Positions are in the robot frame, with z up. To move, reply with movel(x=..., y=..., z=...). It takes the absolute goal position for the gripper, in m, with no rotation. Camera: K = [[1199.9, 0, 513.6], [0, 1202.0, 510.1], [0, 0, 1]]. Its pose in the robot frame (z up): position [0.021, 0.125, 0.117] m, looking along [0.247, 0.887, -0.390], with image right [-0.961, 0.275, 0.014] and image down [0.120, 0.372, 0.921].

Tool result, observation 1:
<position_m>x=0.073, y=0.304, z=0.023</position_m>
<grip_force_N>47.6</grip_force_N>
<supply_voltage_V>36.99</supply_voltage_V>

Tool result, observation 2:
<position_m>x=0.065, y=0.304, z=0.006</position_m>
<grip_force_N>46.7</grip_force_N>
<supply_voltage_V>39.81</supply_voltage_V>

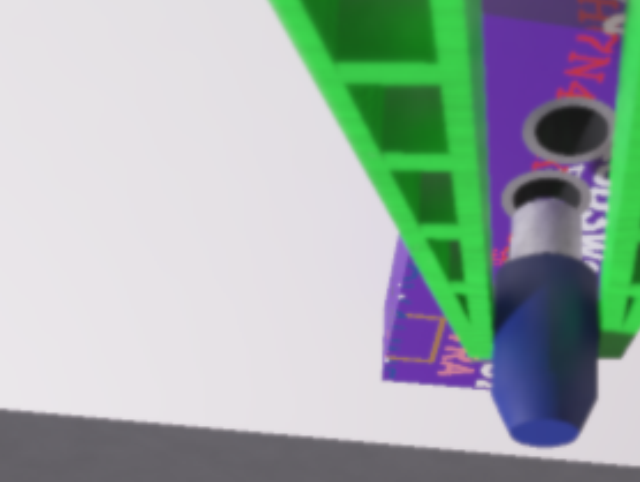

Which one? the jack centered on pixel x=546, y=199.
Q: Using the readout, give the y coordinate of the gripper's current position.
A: 0.304
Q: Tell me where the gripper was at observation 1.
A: x=0.073, y=0.304, z=0.023
